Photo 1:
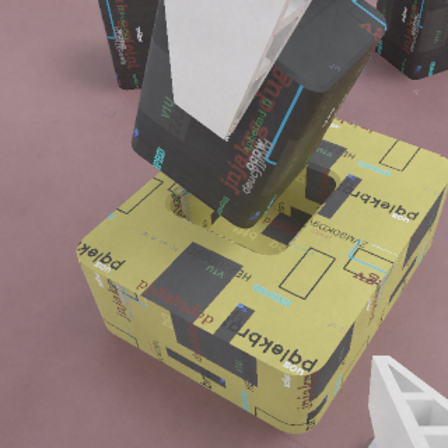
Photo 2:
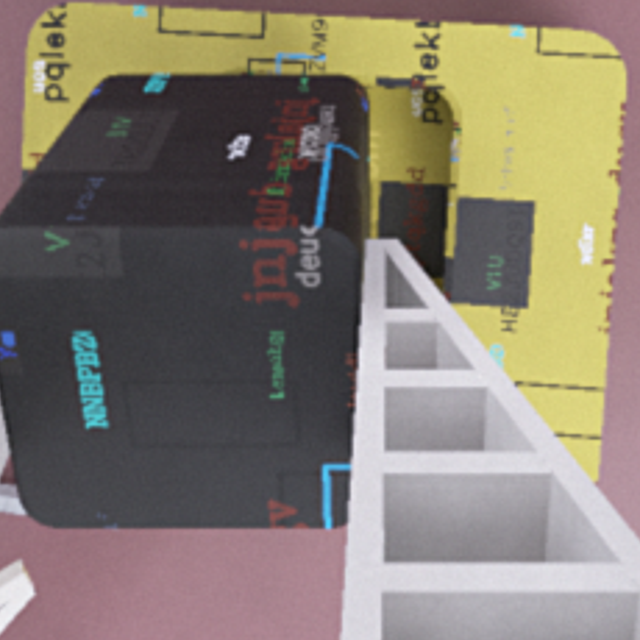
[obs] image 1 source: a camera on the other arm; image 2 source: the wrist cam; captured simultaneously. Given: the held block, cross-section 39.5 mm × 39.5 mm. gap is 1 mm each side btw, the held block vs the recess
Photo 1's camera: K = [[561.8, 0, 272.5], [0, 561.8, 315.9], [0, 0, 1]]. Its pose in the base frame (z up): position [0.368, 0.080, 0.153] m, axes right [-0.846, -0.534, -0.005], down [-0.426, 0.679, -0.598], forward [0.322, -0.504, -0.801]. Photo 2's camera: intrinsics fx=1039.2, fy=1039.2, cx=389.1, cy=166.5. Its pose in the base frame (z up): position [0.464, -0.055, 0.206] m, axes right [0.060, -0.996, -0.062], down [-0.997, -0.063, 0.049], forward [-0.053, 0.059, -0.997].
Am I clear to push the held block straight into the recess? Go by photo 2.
Not yet. Tilt the held block's tail end 3° left and 22° toward the top of the picture, pivoting on its leading end. Roll it 3° clockwise, as seen from its tail end. Move the held block 10.4 mm right and 2.9 mm toward the bottom of the picture. Then slide it straight in.
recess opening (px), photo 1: (254, 191)
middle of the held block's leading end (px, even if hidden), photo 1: (224, 153)
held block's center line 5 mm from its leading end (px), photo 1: (229, 141)
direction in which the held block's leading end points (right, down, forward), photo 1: [-0.35, 0.45, 0.82]
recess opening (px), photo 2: (324, 205)
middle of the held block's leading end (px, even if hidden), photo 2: (238, 197)
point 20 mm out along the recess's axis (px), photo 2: (307, 217)
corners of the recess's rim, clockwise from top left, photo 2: (208, 74), (456, 89), (440, 336), (196, 319)
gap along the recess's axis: 20.2 mm
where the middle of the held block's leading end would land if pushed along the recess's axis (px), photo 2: (263, 188)
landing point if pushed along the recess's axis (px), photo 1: (229, 207)
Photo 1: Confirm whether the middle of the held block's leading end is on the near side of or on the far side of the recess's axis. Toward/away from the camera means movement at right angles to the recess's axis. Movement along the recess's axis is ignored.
near side
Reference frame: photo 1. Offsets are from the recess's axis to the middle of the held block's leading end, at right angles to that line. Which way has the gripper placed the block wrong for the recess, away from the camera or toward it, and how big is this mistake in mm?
Toward the camera, 7.1 mm.
